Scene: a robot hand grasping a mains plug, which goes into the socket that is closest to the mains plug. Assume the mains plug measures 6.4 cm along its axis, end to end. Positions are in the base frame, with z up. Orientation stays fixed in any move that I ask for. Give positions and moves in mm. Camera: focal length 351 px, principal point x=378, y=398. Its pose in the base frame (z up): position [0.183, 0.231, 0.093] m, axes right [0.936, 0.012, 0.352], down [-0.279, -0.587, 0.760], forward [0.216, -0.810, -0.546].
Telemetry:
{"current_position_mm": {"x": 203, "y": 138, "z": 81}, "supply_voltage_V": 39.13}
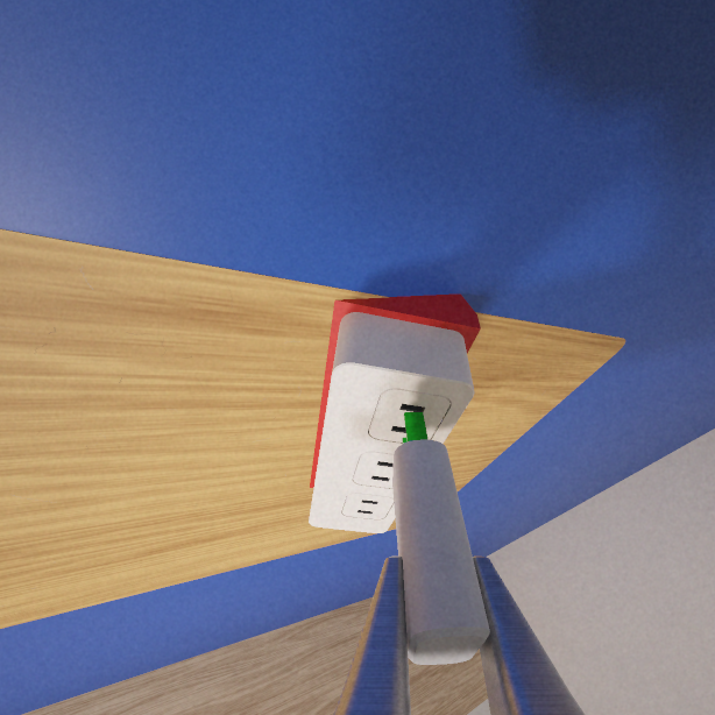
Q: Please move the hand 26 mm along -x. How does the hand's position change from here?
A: {"x": -26, "y": 0, "z": 0}

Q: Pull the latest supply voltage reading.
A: 39.13 V

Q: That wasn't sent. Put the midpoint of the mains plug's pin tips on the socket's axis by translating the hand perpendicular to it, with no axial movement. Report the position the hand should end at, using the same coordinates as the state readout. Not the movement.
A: {"x": 202, "y": 139, "z": 80}
